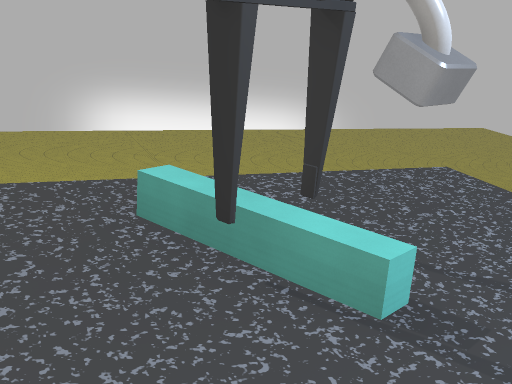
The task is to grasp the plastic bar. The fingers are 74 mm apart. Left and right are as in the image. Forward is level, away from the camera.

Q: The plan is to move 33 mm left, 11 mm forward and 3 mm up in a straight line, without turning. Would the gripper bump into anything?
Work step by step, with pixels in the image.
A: Path of the gripper's tip: (270, 208) to (216, 194)
Height above the table: 27 mm to 30 mm
Nothing is in the way.
Answer: No
